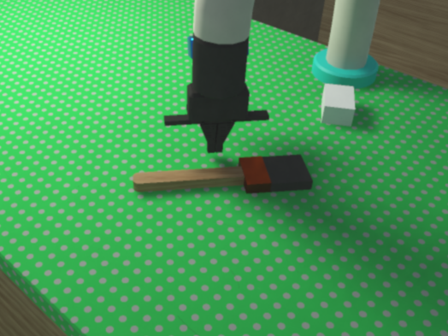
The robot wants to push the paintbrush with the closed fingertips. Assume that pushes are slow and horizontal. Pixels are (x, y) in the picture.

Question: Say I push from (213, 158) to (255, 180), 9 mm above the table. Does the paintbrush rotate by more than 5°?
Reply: No.
